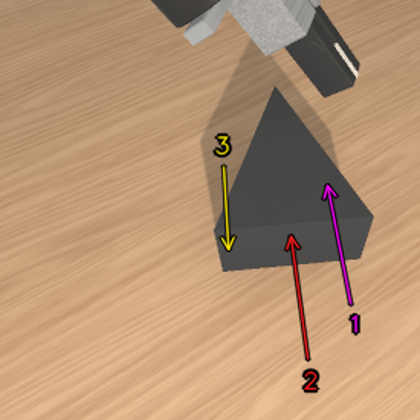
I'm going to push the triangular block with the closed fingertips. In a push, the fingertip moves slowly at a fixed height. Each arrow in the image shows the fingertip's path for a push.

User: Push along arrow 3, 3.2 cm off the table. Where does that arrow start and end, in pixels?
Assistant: From (223, 166) to (228, 249)

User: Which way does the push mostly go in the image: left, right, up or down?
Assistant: down

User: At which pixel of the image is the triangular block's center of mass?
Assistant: (286, 196)

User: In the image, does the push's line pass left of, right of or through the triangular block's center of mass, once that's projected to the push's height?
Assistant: Left of it

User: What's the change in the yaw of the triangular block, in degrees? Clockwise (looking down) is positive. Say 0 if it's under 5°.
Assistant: -15
